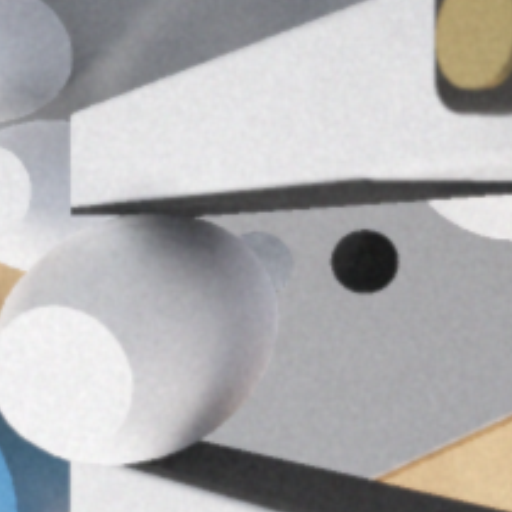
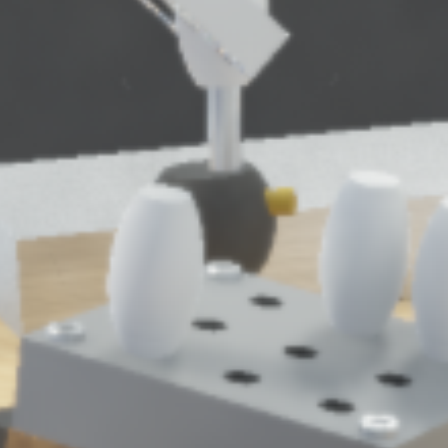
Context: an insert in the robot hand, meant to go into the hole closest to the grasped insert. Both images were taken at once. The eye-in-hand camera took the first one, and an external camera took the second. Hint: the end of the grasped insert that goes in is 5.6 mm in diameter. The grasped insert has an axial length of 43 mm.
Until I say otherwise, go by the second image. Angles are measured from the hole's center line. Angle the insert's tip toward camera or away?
away

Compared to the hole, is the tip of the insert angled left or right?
Right.
